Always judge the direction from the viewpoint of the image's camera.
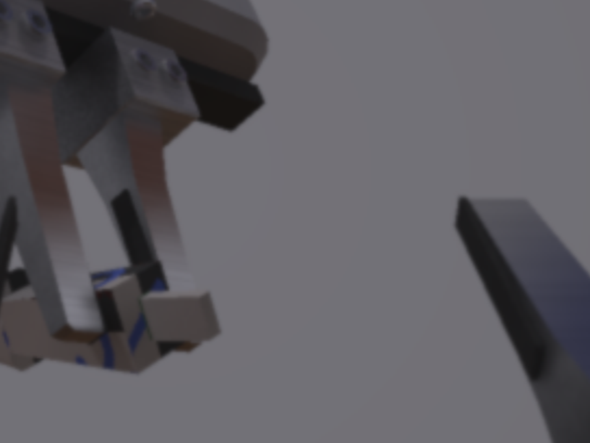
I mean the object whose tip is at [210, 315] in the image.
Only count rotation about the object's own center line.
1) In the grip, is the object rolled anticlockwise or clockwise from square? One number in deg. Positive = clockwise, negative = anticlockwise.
-27.7
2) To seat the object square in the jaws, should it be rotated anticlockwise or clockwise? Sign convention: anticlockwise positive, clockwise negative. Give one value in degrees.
-27.7
